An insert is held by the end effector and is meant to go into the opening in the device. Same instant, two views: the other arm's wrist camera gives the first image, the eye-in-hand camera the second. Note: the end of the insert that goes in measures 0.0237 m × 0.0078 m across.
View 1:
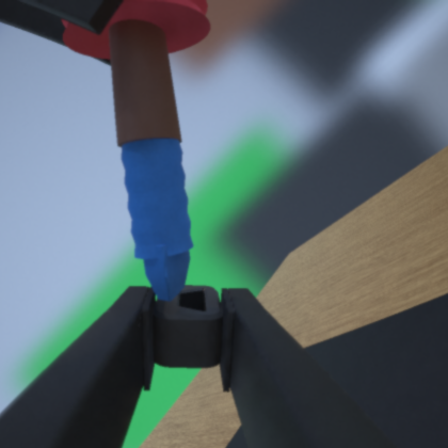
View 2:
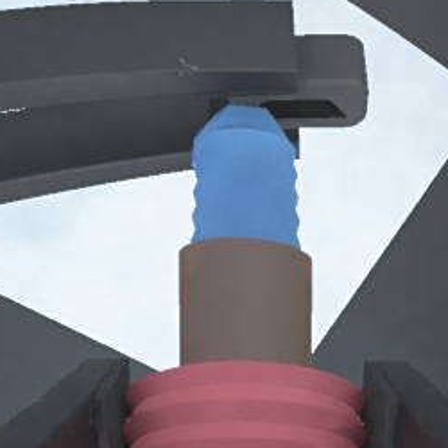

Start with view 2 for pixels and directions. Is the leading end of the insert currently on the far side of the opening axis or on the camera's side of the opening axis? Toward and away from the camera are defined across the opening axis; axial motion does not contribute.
Camera's side
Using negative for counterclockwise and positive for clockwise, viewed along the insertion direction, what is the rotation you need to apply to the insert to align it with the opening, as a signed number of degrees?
-14.1°
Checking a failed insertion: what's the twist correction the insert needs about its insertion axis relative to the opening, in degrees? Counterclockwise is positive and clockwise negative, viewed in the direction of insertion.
14.1°
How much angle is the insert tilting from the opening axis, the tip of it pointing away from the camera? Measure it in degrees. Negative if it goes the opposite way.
7.8
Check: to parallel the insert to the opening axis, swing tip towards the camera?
Yes
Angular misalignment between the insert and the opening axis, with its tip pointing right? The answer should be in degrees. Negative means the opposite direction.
-0.7
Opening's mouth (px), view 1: (192, 298)
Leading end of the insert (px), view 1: (170, 293)
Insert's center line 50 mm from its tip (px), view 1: (147, 114)
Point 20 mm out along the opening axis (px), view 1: (193, 234)
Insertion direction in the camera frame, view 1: [-0.02, 0.94, 0.34]
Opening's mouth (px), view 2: (297, 111)
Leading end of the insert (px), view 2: (245, 113)
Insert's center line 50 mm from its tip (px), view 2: (246, 292)
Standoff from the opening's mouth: 4.8 mm
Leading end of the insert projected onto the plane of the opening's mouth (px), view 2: (246, 97)
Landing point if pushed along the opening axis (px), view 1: (170, 310)
